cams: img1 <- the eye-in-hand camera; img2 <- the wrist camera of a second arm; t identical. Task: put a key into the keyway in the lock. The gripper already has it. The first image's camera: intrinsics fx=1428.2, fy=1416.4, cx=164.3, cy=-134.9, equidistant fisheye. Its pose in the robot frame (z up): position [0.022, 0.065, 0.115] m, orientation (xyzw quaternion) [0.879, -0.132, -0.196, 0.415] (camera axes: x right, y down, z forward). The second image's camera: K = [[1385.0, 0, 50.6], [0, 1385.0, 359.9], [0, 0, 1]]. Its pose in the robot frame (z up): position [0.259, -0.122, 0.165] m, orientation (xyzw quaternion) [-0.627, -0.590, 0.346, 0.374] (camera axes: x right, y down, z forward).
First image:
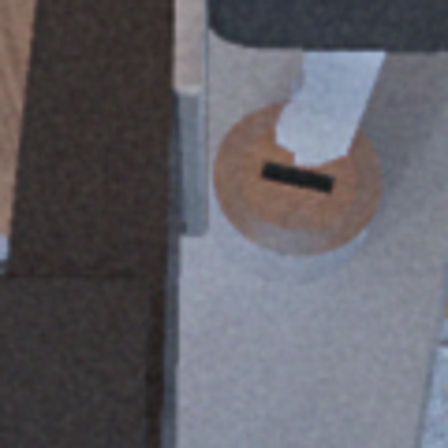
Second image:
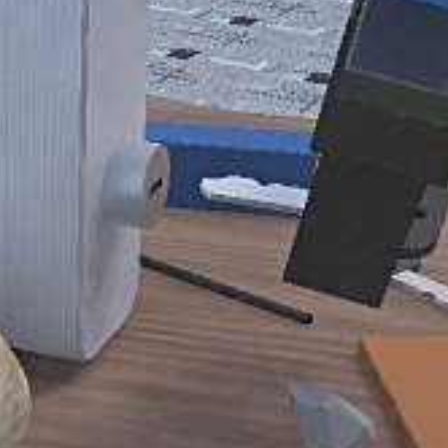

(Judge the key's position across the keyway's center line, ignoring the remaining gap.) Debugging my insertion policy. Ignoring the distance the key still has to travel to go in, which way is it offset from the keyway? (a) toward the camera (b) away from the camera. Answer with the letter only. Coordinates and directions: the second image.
a

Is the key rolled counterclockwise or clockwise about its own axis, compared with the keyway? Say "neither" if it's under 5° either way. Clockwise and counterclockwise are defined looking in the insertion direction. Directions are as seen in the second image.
Counterclockwise
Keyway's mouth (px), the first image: (297, 177)
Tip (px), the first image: (305, 157)
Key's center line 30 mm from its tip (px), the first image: (349, 25)
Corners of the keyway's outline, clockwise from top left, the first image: (264, 159), (335, 175), (331, 195), (259, 179)
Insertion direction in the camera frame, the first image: [-0.05, 0.59, 0.81]
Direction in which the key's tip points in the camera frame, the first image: [-0.05, 0.59, 0.81]
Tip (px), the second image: (202, 184)
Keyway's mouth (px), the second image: (155, 187)
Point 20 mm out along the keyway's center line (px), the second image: (238, 201)
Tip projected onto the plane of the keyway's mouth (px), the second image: (156, 177)
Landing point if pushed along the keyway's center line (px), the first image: (292, 196)
